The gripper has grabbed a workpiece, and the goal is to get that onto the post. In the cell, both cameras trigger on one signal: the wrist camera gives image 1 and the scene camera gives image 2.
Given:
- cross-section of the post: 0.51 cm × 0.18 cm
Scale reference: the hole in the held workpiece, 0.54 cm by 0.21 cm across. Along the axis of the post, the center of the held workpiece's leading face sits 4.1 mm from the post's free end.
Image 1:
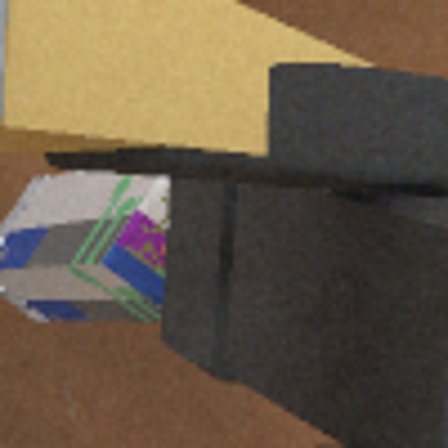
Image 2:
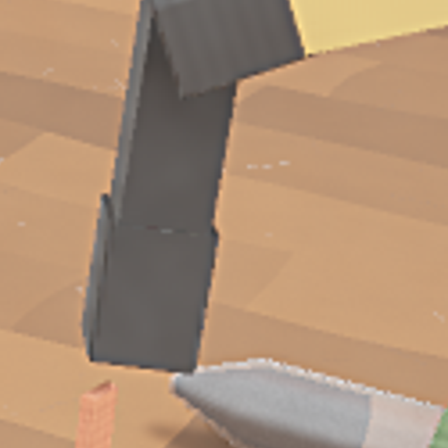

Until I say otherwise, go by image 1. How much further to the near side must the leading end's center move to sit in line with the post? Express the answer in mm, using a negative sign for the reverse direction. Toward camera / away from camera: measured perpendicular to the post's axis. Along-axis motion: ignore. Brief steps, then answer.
Image 1: leading end at [241, 248], post at [270, 226]
Image 2: leading end at [136, 350], post at [100, 387]
Let g be the gap along the axis, d the offset away from image 1's camera, and s the offset downward in image 1
s ≈ 1.5 mm
In image 1 it looks -2.4 mm out along the axis: 0.33 g + 0.94 d - 0.01 s = -2.4
In image 2 it looks 4.7 mm out along the axis: 0.91 g - 0.09 d + 0.4 s = 4.7
Solving: g = 4.1 mm, d = -4.0 mm
Answer: -4.0
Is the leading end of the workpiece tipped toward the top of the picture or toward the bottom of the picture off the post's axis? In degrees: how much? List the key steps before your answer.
Leading end at [241, 248]
30 mm back along its center line: [367, 300]
If it were straight, that would be at [391, 237]
The difference has a component of 60.2 px toward the bottom of the picture
At about 15.82 px/mm, that's 60.2 / 15.82 = 3.8 mm
Its back end leans asin(3.8 / 30) = 7° that way, so its leading end points toward the top of the picture
Answer: 7° up
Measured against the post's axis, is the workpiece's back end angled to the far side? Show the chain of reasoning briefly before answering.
Leading end at [241, 248]
30 mm back along its center line: [367, 300]
If it were straight, that would be at [391, 237]
The difference has a component of 26.9 px to the near side
At about 14.55 px/mm, that's 26.9 / 14.55 = 1.8 mm
Its back end leans asin(1.8 / 30) = 3° that way, so its leading end points to the far side
Answer: no
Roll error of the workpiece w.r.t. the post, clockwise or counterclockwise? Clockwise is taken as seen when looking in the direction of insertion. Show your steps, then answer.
Across its leading end, its midline runs from [235, 349] to [248, 146]
Matched to the post, that would run from [182, 331] to [300, 166]
So it's rolled about 34° counterclockwise
Answer: counterclockwise
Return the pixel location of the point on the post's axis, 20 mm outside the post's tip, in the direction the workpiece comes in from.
[364, 217]
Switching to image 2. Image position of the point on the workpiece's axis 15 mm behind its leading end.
[158, 221]
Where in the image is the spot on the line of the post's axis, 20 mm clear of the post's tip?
[121, 222]
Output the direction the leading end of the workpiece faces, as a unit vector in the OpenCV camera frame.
[-0.12, 0.94, 0.33]
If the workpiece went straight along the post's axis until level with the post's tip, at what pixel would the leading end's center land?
[132, 383]
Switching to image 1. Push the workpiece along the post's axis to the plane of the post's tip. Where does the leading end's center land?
[224, 249]
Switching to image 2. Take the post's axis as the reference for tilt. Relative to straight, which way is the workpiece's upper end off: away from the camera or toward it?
Its upper end is off away from the camera.
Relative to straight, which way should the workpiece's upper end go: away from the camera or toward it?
Its upper end should go toward the camera.
